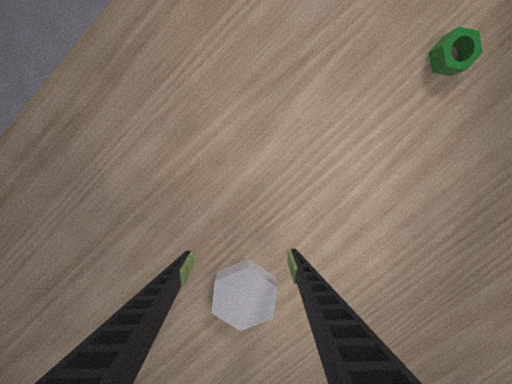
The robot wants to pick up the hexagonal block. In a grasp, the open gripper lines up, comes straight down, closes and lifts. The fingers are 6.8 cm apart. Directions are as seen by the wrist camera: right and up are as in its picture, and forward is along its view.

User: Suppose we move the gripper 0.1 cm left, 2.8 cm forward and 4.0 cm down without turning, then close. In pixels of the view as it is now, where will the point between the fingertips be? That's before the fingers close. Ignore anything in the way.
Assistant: (242, 293)

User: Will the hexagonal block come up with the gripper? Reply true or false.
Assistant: true

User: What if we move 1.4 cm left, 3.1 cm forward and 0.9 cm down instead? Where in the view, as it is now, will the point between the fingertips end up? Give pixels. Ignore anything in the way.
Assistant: (227, 256)

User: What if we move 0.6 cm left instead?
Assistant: (233, 256)

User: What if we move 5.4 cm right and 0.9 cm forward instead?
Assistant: (312, 253)
